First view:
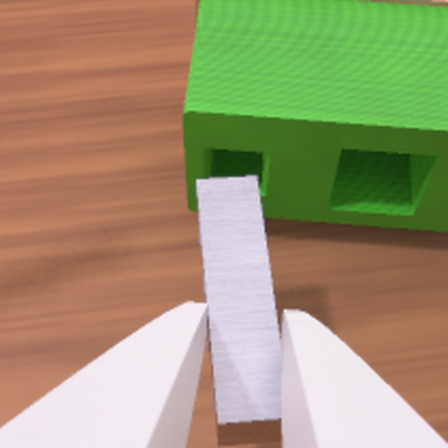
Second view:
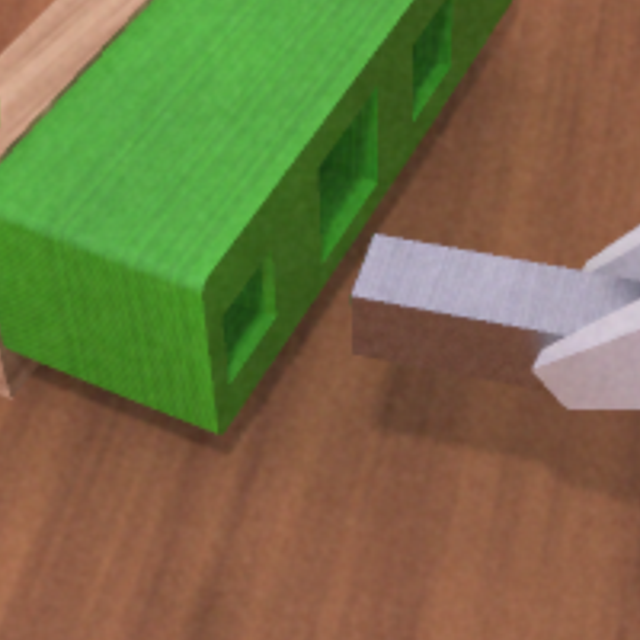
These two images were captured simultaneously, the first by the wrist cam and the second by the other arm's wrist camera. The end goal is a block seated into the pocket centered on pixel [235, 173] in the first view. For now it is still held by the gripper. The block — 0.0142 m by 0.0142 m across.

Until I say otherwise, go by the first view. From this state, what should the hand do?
Swing the block's rear end 10° left, pivoting on its tip. Shift the block 1.9 mm right and 17.3 mm to the far side. Then guide it straight in.
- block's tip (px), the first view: (226, 197)
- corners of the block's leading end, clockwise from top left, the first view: (196, 179), (256, 175), (253, 213), (197, 217)
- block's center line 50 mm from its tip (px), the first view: (247, 385)
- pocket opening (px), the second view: (250, 316)
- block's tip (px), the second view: (363, 294)
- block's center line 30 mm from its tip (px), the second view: (543, 327)
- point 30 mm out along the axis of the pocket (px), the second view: (405, 371)
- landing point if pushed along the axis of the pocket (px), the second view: (241, 252)
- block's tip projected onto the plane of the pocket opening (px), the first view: (233, 127)
